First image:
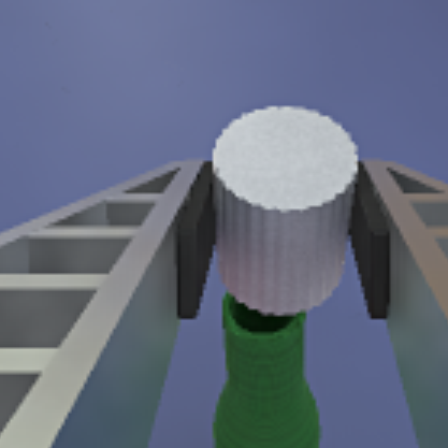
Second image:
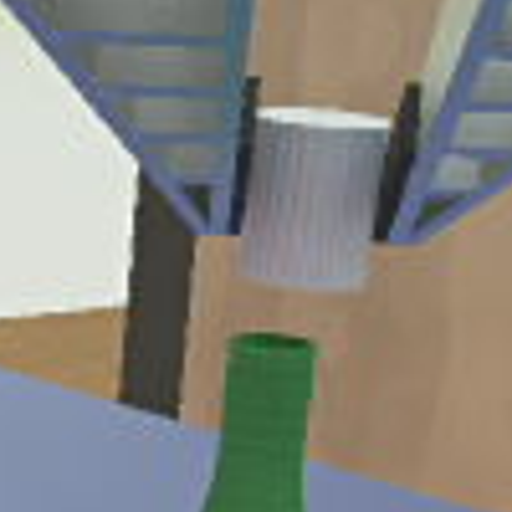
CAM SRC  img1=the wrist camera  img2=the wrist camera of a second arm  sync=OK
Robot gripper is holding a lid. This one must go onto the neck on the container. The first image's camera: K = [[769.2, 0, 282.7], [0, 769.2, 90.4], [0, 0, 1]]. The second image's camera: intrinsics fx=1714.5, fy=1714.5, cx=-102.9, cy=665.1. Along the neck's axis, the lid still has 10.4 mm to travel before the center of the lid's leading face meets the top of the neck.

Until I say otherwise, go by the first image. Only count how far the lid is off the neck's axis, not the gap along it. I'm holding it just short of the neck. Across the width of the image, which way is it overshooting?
To the right.
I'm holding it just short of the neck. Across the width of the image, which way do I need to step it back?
To the left.
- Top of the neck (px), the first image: (263, 304)
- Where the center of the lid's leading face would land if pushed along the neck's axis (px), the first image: (280, 300)
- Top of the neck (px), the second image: (273, 340)
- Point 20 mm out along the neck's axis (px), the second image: (287, 214)
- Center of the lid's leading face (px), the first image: (280, 260)
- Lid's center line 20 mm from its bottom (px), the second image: (318, 147)
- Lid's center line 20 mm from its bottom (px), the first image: (284, 176)
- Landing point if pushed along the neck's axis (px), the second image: (291, 340)
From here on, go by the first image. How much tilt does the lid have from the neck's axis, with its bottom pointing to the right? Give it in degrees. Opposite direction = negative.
-2
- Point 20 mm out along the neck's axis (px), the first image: (261, 223)
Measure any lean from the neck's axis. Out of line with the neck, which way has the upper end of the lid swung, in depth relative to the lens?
Toward the lens
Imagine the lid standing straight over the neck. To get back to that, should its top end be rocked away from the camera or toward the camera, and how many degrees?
Away from the camera, 4 degrees.
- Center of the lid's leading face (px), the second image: (298, 276)
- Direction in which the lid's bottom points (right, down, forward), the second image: [-0.05, 0.90, 0.43]
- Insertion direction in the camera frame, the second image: [-0.03, 0.93, 0.37]
